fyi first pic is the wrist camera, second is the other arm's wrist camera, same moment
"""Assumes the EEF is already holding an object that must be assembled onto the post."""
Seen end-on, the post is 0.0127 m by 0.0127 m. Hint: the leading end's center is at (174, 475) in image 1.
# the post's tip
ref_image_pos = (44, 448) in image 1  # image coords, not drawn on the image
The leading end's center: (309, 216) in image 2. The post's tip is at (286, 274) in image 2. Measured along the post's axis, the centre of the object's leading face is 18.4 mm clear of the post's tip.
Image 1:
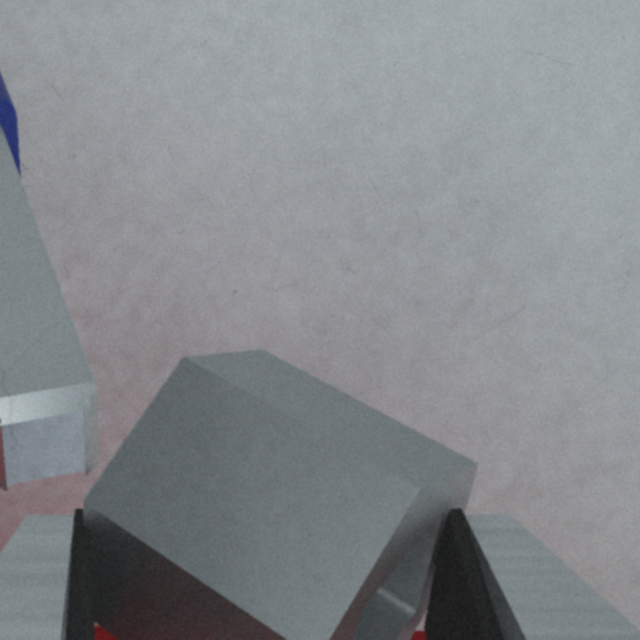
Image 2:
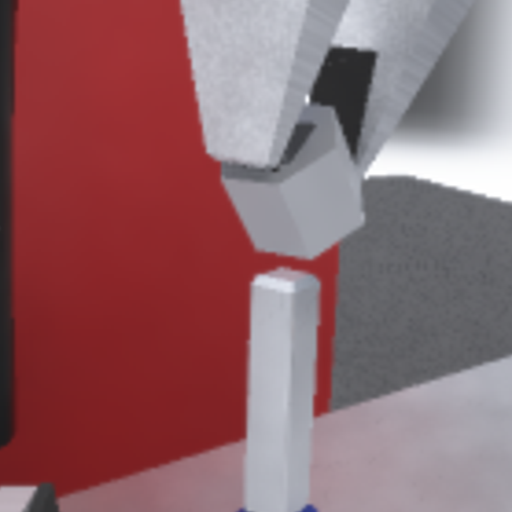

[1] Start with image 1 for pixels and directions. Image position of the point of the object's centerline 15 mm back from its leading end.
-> (313, 562)
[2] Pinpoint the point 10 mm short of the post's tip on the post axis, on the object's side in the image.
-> (63, 515)
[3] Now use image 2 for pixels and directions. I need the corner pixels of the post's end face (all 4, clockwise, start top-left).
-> (256, 275), (280, 266), (315, 274), (292, 283)
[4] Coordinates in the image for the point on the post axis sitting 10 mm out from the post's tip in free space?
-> (288, 235)
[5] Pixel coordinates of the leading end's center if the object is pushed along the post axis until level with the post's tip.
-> (306, 292)
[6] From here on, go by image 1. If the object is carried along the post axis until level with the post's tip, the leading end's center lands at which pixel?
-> (123, 352)
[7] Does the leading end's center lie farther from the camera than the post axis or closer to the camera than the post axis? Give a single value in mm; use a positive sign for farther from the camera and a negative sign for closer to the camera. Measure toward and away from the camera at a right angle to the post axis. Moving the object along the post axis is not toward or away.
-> -9.0
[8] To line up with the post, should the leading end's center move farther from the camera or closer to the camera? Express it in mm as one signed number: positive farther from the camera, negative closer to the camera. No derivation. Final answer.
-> 9.0
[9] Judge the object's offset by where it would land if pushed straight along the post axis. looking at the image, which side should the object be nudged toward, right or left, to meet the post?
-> left
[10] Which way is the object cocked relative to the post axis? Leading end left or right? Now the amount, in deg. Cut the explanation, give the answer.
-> 33.2° left
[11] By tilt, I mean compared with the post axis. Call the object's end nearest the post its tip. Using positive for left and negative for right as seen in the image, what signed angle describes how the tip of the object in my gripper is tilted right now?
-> 33.2°
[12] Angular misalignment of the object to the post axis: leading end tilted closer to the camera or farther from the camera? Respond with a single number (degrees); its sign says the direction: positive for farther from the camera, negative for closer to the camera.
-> -11.7
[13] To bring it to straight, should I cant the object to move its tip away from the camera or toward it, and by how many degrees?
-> Tip away from the camera, 11.7°
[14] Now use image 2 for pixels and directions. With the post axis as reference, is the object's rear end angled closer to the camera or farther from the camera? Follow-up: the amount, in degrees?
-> 29.4° closer
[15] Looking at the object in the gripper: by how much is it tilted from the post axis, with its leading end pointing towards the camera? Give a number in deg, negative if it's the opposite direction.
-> -29.4
